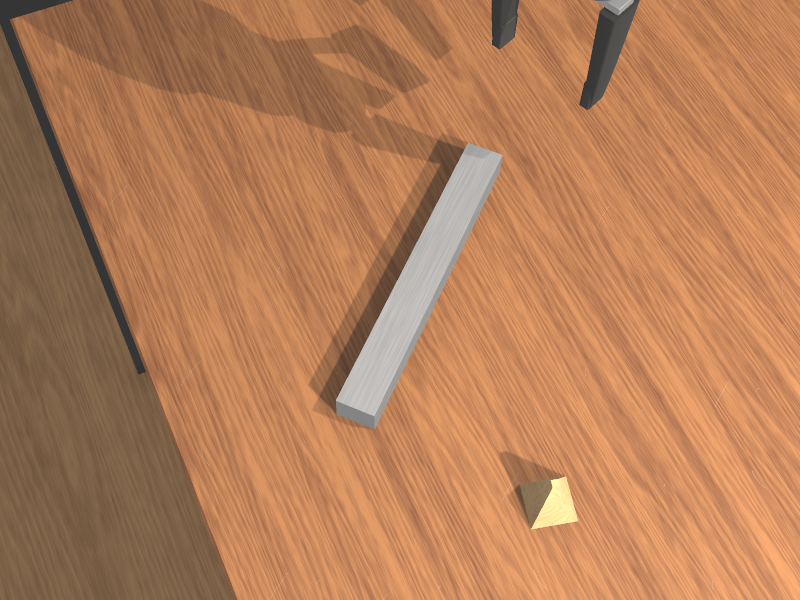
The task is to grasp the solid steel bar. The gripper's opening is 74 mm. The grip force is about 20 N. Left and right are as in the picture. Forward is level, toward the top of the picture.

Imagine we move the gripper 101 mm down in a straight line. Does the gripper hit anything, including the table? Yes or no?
No
